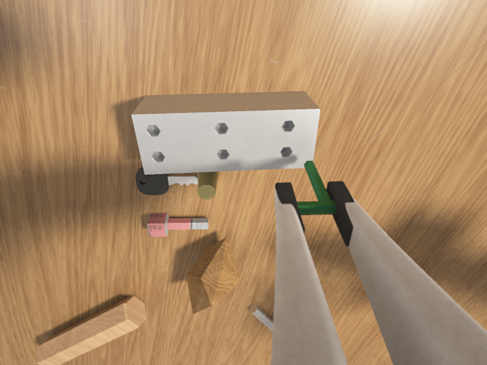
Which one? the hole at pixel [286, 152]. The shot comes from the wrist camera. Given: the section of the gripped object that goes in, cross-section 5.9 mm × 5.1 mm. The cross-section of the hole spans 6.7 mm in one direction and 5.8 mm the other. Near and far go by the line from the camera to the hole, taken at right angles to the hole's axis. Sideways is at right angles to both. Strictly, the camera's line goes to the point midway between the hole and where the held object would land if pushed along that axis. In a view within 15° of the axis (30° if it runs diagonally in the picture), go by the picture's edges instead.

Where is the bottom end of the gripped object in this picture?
(309, 164)
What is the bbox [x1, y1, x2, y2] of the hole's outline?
[280, 147, 291, 157]
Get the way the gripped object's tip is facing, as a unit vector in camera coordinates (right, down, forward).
[-0.02, -0.54, 0.84]
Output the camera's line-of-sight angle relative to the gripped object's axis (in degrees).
32
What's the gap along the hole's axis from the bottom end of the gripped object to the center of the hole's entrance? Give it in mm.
10 mm
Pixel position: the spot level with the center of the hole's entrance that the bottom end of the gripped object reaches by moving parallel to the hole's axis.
(304, 155)
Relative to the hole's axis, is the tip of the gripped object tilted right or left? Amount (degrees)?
2° right
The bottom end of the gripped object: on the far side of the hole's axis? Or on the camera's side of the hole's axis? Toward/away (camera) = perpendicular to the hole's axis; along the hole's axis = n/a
far side
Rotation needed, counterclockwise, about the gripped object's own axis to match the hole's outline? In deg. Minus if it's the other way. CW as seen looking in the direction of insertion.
0
